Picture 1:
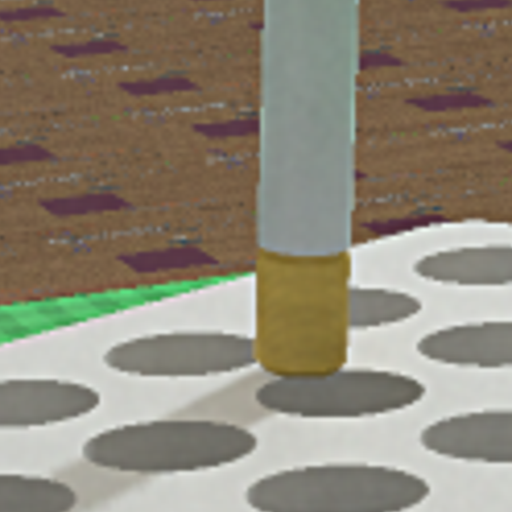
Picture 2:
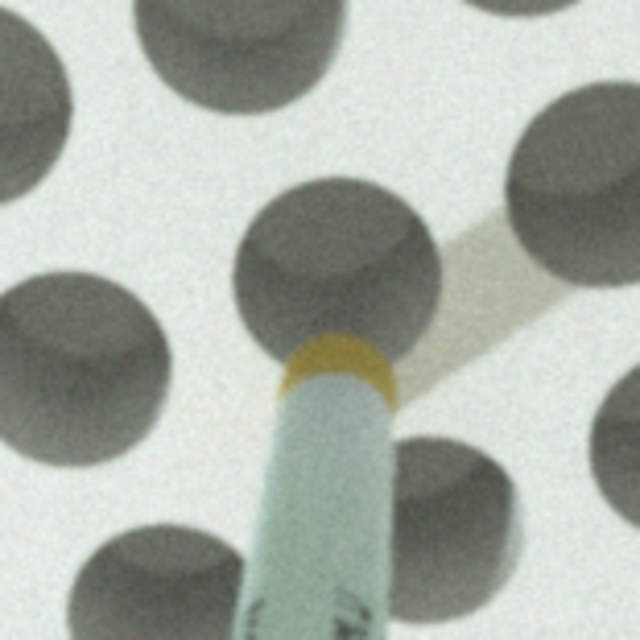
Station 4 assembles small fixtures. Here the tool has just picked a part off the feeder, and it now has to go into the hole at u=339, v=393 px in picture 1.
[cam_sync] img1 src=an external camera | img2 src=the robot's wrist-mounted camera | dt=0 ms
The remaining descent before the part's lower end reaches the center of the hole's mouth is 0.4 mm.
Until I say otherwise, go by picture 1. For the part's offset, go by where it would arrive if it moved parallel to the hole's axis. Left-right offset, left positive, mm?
3.7 mm
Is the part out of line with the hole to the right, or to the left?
left
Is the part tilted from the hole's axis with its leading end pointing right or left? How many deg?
4.1° left
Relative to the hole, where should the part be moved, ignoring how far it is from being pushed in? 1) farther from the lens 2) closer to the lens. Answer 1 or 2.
2
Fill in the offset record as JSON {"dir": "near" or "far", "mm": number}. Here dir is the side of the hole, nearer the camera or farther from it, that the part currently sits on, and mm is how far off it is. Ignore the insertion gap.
{"dir": "far", "mm": 7.9}
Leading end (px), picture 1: [300, 368]
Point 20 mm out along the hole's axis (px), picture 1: [330, 191]
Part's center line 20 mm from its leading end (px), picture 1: [306, 170]
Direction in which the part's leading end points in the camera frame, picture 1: [-0.02, 0.99, 0.14]
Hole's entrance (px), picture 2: [336, 279]
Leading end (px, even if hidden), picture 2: [338, 387]
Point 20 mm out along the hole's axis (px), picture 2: [345, 354]
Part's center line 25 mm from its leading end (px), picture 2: [327, 481]
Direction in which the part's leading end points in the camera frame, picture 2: [0.05, -0.34, 0.94]
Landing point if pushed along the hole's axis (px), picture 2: [338, 385]
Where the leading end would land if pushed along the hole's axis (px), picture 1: [300, 372]
